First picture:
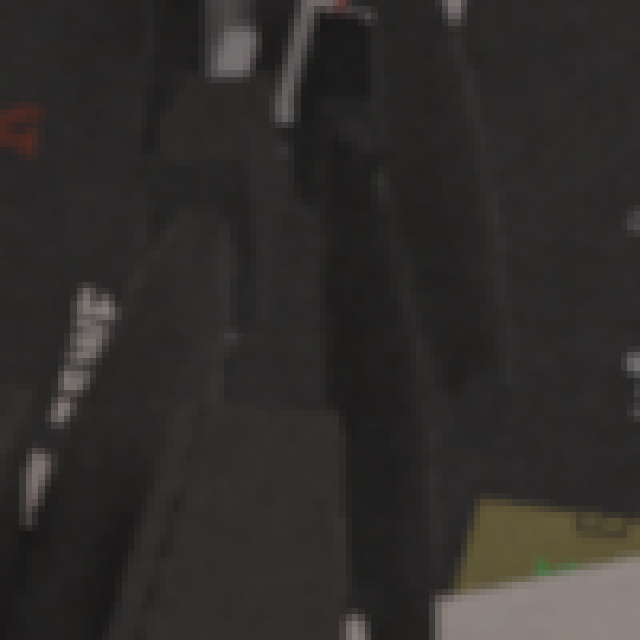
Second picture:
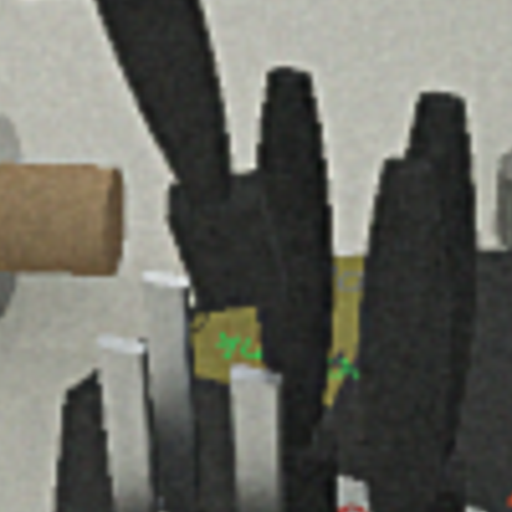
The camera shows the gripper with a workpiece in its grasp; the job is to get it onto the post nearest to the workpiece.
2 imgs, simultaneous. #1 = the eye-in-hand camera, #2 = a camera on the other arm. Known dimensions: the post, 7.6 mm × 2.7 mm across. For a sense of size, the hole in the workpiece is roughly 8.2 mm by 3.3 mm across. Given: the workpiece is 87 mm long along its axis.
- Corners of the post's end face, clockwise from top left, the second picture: (235, 364), (284, 375), (278, 387), (228, 375)
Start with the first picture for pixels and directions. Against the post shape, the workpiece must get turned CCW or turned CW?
CW
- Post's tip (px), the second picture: (256, 375)
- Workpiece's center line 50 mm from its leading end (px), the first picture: (128, 479)
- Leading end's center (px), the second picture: (242, 291)
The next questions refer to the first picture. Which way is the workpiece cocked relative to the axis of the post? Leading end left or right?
Right
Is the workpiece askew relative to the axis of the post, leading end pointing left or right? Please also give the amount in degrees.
Right, 7°
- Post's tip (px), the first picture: (232, 69)
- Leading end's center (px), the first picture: (235, 150)
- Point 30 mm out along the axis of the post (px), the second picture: (250, 205)
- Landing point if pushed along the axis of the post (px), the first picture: (232, 53)
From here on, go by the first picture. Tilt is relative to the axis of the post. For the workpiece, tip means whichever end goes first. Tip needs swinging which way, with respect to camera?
Toward the camera.
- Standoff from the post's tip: 15.2 mm
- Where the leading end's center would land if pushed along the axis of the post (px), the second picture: (246, 374)
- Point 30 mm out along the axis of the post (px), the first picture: (239, 280)
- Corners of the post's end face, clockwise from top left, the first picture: (226, 26), (257, 31), (237, 113), (206, 108)
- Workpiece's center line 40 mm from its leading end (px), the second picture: (169, 65)
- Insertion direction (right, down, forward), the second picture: [0.05, 0.84, 0.55]
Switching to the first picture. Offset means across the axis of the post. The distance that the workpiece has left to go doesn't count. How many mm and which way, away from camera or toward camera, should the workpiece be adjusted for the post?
1.5 mm away from the camera.
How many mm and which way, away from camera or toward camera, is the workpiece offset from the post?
1.5 mm toward the camera.
